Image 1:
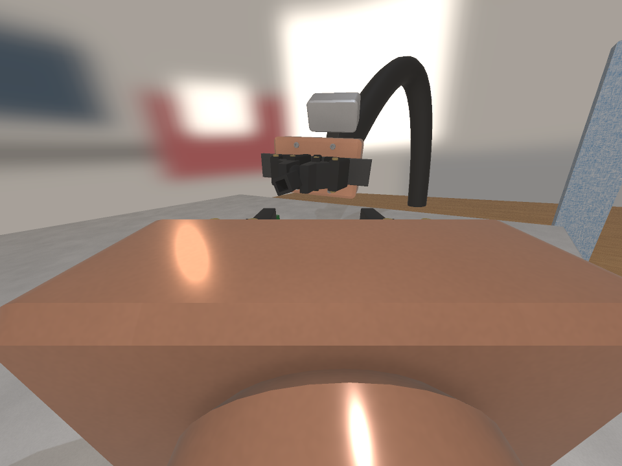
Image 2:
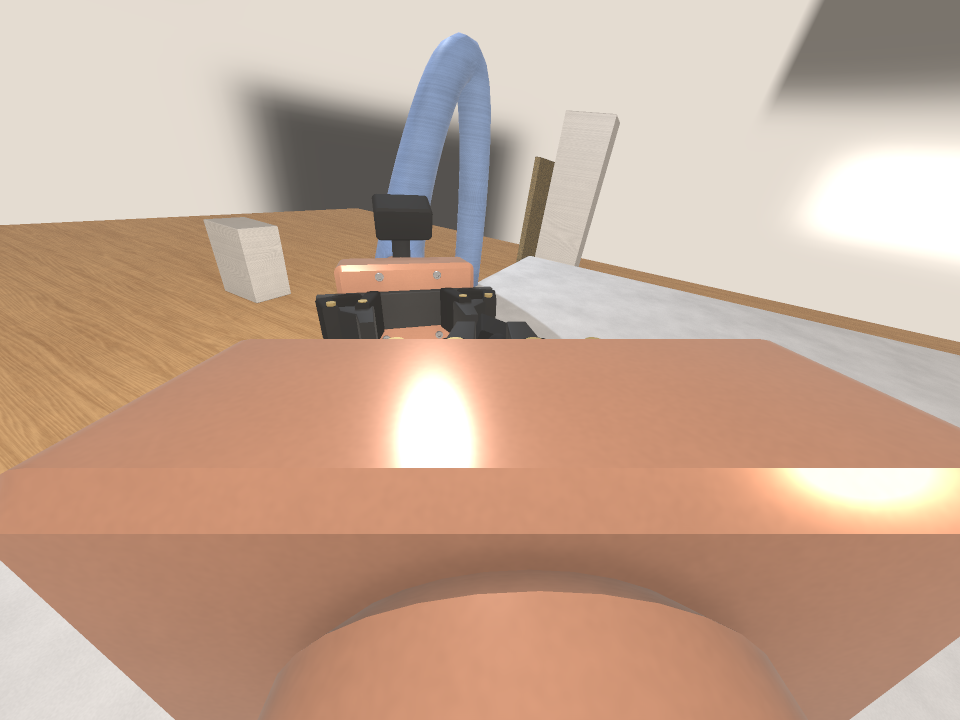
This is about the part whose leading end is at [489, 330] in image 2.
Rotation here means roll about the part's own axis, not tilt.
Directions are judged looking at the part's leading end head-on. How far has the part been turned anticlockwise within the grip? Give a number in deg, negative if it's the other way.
22
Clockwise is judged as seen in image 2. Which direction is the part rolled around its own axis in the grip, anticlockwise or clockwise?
clockwise
